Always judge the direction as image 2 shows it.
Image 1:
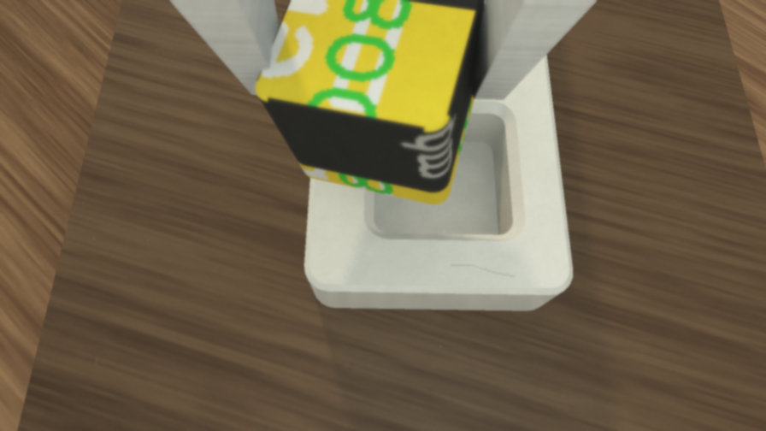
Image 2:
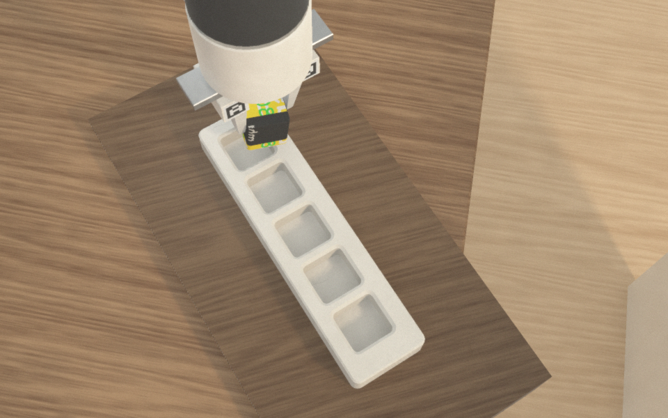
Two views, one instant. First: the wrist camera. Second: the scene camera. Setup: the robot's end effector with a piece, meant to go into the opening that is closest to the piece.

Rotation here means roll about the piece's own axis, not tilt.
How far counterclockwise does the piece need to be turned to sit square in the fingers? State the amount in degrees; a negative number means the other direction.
+15
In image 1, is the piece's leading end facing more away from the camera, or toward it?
away
